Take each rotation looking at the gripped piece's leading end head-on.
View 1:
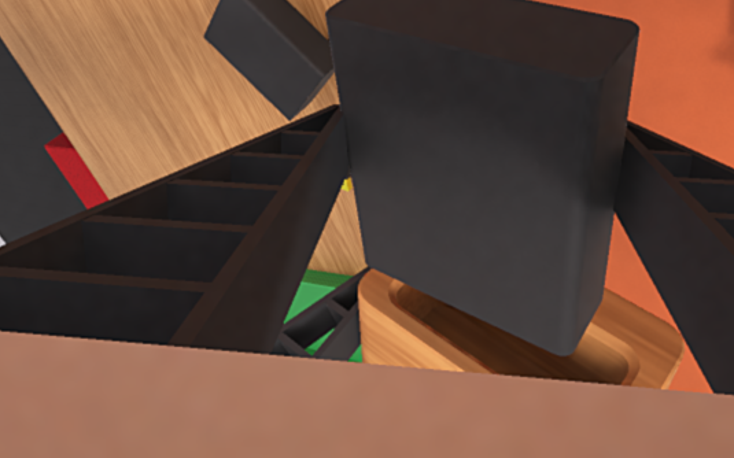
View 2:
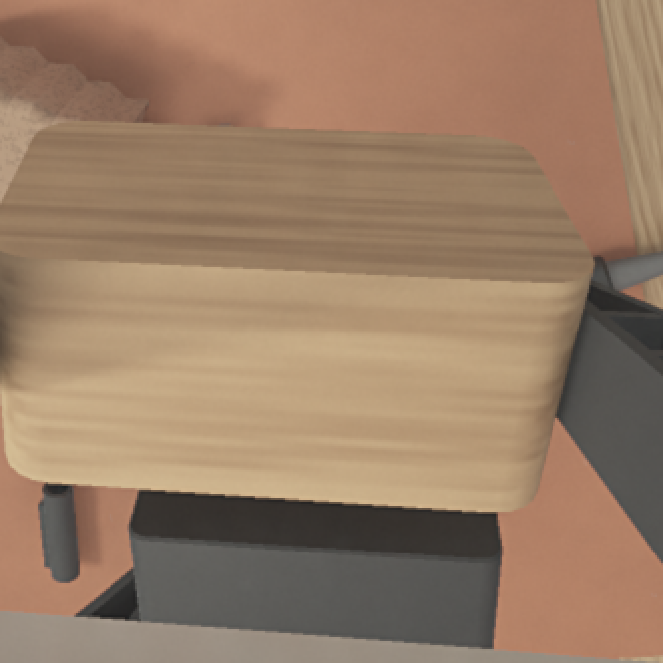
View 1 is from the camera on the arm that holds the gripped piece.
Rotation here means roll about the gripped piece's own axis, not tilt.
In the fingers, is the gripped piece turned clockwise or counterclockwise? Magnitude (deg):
Counterclockwise, 29°

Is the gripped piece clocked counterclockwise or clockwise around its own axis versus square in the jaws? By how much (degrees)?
Counterclockwise, 29°
